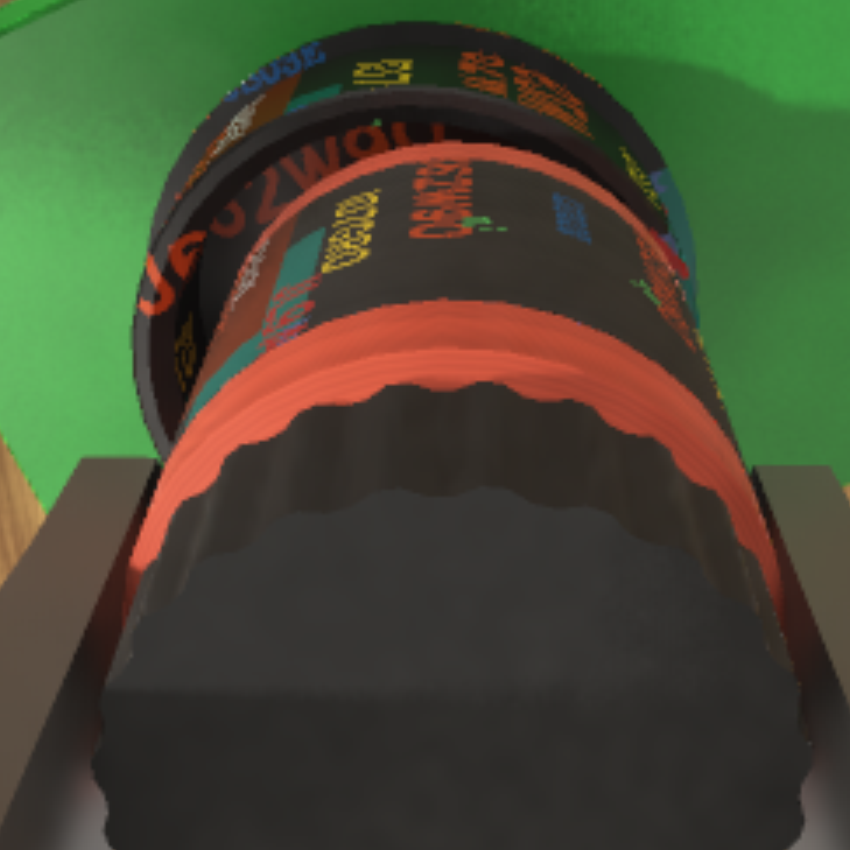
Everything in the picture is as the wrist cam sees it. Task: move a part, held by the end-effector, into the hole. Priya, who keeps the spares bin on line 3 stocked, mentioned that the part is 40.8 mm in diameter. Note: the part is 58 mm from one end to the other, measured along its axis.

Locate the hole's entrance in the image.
(414, 368)
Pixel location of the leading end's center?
(456, 364)
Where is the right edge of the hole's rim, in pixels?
(659, 379)
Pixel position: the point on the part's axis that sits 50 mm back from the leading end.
(452, 711)
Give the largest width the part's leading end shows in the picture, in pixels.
422 px
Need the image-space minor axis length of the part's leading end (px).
386 px
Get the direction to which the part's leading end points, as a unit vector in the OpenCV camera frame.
[0.00, -0.44, 0.90]
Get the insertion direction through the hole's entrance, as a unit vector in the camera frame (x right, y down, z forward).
[0.00, -0.44, 0.90]
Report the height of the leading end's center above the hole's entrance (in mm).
2.2 mm
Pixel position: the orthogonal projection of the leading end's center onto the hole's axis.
(414, 378)
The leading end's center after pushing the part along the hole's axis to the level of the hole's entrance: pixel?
(457, 354)
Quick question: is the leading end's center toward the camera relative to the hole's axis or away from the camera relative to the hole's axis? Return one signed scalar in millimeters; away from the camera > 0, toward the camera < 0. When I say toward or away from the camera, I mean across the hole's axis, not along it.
-1.5
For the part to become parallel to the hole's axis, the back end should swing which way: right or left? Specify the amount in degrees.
0 degrees
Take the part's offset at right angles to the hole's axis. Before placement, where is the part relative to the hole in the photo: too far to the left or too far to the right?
It's too far to the right.
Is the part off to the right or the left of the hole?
It's off to the right.
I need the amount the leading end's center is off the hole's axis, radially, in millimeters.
4.0 mm
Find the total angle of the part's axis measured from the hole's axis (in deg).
0 degrees
